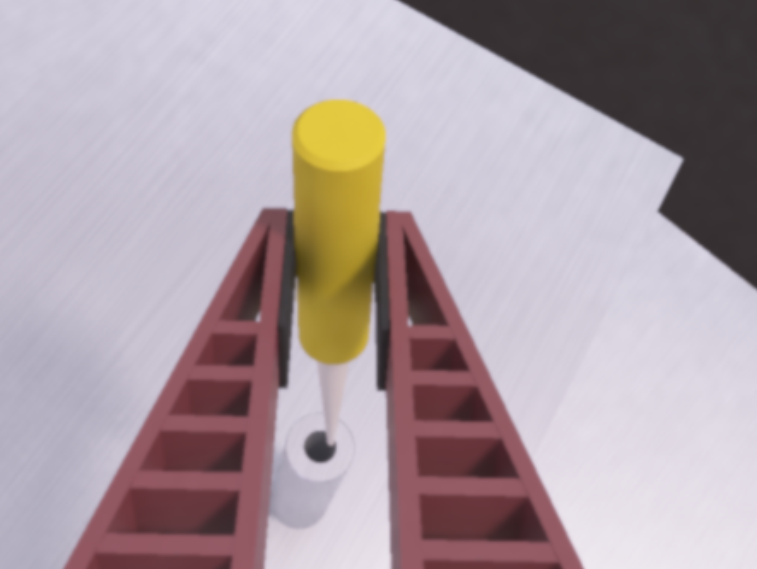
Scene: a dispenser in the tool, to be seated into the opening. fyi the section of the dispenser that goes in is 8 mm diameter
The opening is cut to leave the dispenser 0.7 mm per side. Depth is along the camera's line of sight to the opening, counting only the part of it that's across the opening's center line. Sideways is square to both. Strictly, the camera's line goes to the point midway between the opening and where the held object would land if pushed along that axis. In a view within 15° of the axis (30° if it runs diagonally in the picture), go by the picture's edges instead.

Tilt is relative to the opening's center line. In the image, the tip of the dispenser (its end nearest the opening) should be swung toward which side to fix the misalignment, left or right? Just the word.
left
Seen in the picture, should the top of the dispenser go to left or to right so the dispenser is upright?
right
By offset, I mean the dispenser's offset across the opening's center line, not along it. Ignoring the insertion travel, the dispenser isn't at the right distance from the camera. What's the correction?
Move it farther from the camera.
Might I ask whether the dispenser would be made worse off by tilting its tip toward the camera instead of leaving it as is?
Yes
